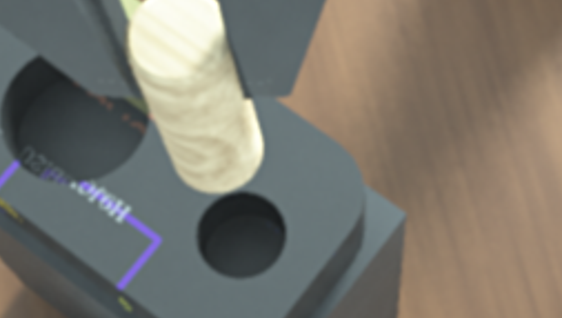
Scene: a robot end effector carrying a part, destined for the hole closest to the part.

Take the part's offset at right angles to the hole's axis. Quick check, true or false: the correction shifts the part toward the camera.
True
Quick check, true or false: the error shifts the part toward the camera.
False
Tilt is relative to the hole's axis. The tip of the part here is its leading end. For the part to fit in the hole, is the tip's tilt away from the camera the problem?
No
